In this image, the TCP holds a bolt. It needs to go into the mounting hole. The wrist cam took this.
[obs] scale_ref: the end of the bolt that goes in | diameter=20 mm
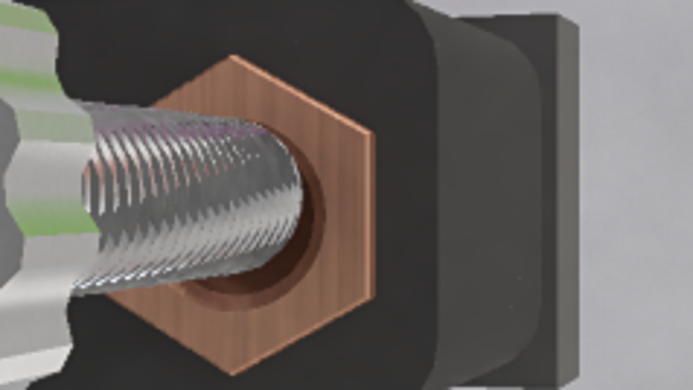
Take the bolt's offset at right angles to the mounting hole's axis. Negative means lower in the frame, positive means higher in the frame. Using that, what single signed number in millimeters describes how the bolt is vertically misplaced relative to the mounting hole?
+2.5 mm
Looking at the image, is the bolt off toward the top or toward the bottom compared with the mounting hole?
It's off toward the top of the image.
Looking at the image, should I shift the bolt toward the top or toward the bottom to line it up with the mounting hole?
Shift it toward the bottom of the image.
